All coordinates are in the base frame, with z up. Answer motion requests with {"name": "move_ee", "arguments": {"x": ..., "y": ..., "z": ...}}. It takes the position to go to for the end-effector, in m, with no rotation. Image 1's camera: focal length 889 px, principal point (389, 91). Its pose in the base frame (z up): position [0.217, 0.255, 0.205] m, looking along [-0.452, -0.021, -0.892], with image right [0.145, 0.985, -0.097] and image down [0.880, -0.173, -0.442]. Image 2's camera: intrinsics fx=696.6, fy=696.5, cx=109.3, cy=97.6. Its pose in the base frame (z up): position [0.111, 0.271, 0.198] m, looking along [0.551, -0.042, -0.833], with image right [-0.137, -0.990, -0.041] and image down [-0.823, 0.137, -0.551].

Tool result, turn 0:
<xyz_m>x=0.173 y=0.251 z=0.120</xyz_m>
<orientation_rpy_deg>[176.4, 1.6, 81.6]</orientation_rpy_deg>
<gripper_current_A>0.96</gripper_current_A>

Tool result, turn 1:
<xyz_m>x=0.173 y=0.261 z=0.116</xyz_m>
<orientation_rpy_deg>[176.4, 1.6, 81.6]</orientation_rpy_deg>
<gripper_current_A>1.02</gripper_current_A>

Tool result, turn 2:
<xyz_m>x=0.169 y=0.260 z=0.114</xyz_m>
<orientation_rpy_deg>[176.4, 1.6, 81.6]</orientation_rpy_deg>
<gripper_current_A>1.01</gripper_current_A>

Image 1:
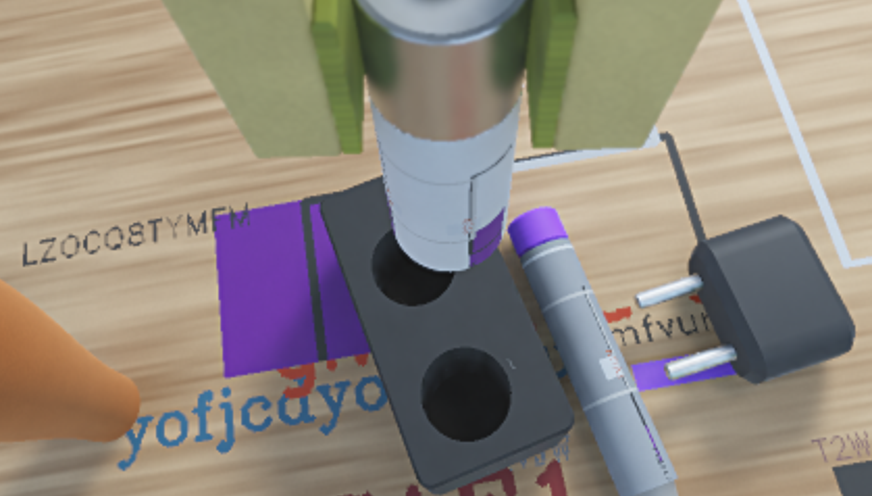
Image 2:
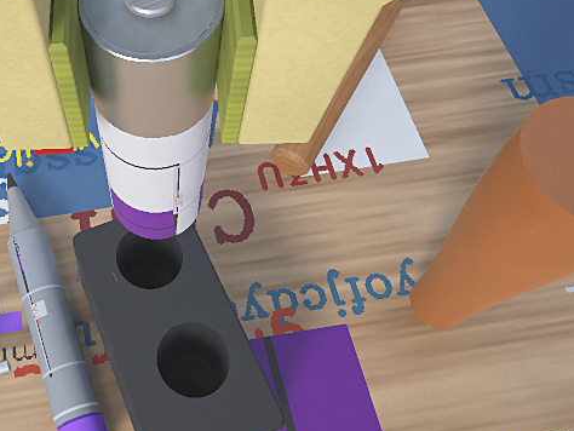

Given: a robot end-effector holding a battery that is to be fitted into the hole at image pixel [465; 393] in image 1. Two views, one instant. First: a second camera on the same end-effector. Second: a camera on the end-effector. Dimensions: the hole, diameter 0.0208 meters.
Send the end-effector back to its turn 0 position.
{"name": "move_ee", "arguments": {"x": 0.173, "y": 0.251, "z": 0.120}}
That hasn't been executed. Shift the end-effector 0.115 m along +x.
{"name": "move_ee", "arguments": {"x": 0.284, "y": 0.260, "z": 0.114}}
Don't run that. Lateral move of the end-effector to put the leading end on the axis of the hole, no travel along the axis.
{"name": "move_ee", "arguments": {"x": 0.185, "y": 0.258, "z": 0.114}}
